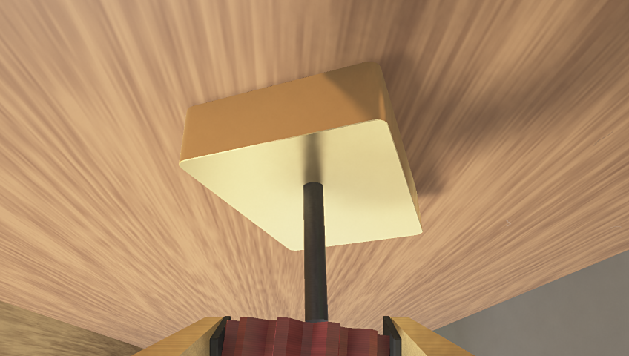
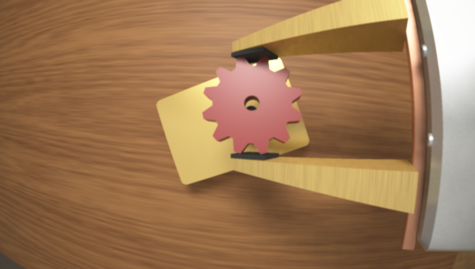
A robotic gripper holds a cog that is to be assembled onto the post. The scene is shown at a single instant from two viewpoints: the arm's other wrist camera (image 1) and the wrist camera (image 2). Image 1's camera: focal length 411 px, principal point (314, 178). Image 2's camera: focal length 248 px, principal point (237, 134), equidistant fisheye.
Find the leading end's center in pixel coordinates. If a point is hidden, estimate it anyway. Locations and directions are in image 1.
(308, 331)
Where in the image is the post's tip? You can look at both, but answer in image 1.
(316, 321)
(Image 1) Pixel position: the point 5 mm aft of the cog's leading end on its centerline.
(306, 347)
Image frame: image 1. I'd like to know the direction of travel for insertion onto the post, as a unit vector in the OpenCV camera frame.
[-0.02, -0.89, 0.46]
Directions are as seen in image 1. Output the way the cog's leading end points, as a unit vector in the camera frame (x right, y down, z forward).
[0.09, -0.89, 0.45]
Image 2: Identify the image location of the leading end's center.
(252, 107)
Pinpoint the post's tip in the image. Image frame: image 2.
(251, 112)
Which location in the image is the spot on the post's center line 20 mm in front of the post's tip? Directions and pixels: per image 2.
(249, 110)
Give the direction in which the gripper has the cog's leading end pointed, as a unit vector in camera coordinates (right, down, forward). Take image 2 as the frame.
[0.11, 0.08, 0.99]
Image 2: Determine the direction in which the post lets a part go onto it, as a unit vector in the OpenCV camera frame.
[0.10, -0.03, 0.99]
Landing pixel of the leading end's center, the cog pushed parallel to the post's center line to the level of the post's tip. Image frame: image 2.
(253, 107)
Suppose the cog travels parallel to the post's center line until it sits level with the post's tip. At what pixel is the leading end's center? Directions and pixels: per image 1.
(308, 320)
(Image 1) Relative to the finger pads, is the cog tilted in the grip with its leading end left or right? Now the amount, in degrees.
5.2 degrees right
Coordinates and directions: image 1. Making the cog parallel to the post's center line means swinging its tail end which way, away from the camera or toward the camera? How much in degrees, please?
0.7 degrees toward
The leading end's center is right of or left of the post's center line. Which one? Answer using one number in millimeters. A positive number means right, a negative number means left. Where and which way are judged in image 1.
-2.8
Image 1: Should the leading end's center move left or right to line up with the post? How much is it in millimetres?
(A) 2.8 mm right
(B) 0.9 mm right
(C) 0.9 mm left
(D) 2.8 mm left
A
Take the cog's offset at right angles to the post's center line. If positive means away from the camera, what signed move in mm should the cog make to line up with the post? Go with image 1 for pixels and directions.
+1.0 mm
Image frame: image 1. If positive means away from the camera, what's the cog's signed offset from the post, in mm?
-1.0 mm
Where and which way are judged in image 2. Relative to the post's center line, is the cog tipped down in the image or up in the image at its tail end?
up
